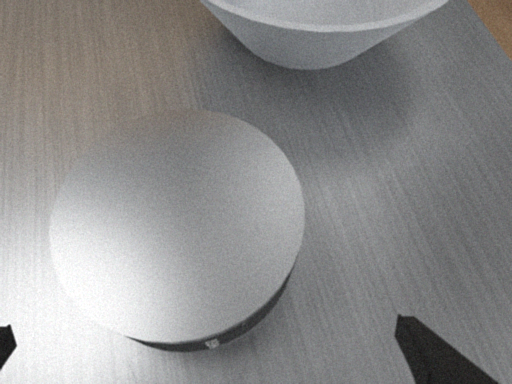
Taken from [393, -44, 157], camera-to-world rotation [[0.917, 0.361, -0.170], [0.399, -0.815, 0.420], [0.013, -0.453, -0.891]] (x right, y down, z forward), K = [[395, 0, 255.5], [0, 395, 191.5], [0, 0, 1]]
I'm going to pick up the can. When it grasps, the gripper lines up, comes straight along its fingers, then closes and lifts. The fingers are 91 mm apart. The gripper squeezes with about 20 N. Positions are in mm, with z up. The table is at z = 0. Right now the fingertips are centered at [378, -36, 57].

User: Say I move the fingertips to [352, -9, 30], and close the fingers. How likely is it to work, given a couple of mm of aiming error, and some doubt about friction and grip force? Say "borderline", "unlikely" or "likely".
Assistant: likely

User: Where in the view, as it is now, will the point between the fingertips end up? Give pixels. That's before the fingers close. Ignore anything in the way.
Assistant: [181, 235]

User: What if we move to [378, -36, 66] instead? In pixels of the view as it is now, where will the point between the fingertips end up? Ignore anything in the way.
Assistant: [201, 323]

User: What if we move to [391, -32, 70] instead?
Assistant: [261, 330]

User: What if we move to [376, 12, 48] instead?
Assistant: [271, 184]

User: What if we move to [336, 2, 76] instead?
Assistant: [118, 107]
